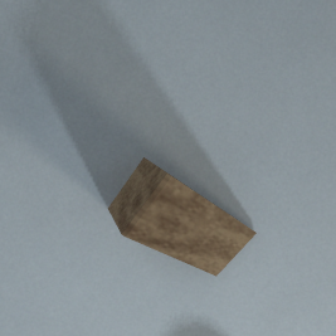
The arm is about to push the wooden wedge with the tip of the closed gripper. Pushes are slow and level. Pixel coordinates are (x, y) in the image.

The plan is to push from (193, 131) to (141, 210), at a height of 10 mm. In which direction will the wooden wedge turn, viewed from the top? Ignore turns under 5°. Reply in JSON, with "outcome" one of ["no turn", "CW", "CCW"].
{"outcome": "CCW"}
